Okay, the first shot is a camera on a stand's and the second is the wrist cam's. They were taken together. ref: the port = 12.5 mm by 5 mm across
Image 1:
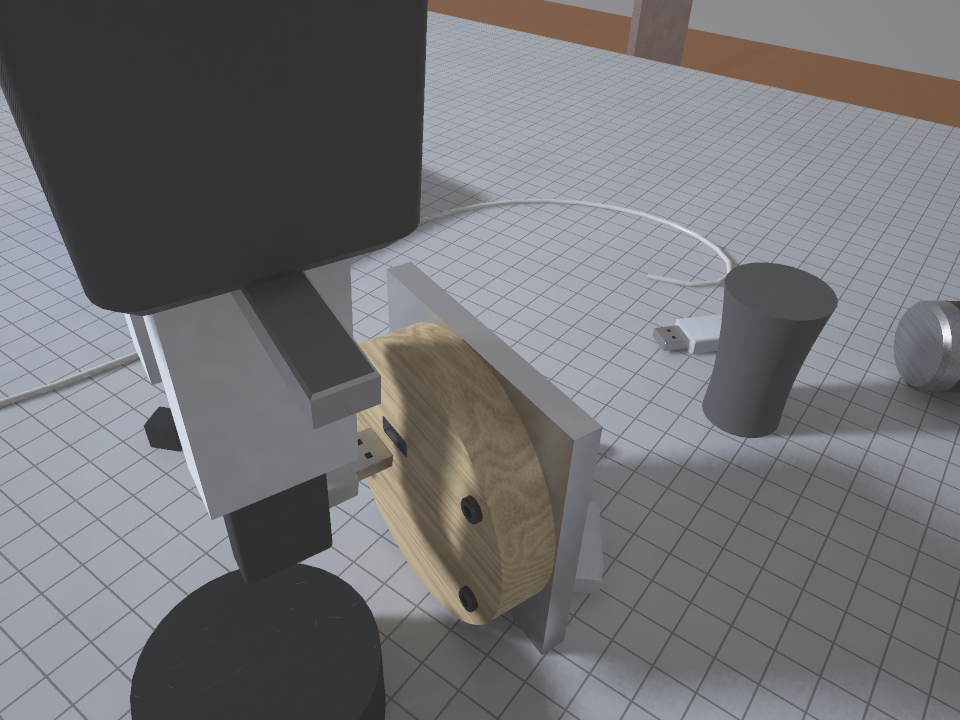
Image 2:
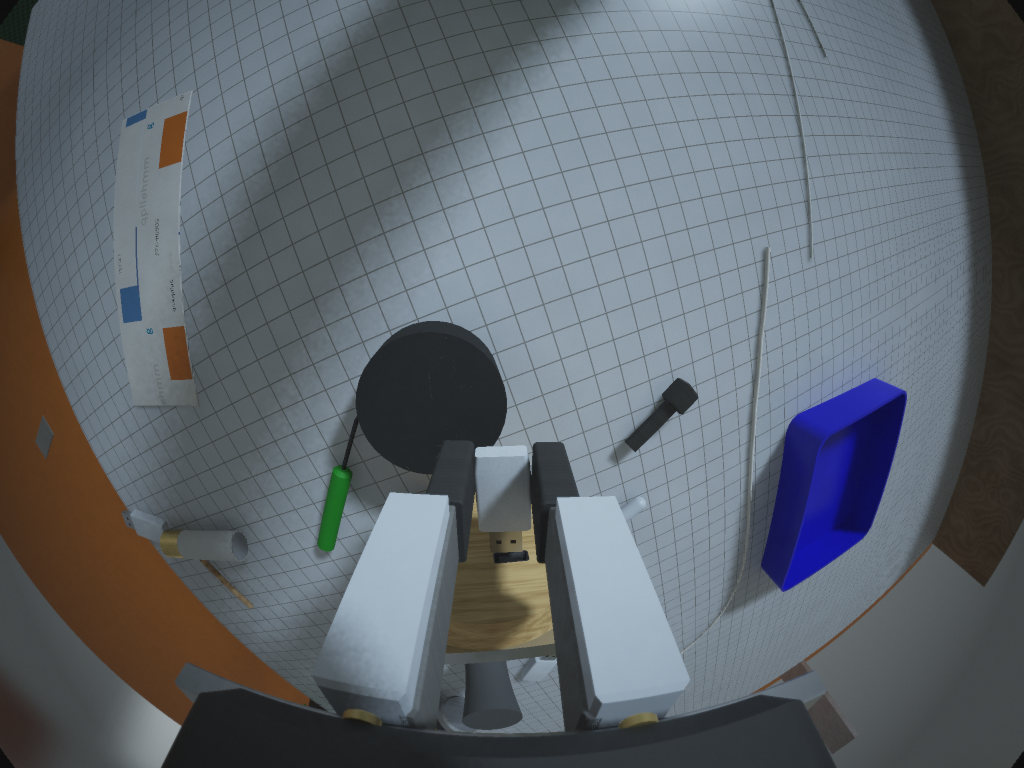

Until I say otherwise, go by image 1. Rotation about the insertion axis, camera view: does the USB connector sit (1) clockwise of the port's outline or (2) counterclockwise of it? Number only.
1

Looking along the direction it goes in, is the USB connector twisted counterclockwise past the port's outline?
No.

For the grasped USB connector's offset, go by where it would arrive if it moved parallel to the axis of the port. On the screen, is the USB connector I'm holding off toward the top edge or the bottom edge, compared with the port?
bottom

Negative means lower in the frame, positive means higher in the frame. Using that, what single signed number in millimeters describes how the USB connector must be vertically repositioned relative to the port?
+1.0 mm

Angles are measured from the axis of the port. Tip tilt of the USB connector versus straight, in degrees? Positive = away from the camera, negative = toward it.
+2°

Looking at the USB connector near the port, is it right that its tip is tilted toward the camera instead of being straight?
No

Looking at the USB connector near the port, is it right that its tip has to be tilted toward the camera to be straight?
Yes

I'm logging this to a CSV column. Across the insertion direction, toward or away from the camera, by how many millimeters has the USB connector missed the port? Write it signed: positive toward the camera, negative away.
1.5
